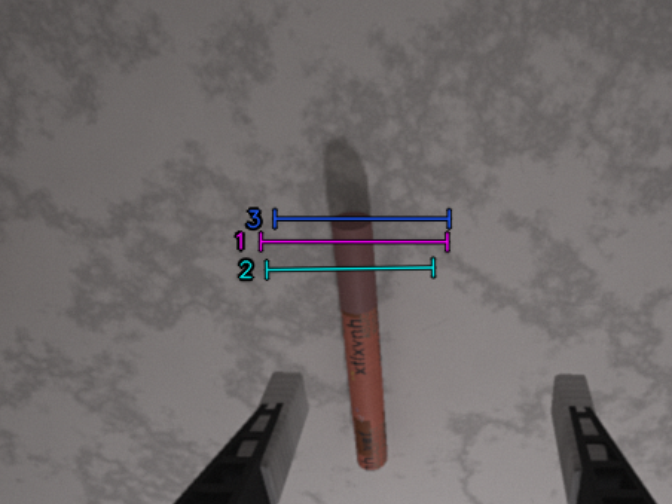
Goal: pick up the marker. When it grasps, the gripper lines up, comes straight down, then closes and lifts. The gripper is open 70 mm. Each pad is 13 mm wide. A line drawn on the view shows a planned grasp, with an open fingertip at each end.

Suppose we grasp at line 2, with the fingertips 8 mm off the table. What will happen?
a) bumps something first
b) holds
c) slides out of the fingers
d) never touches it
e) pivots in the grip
b
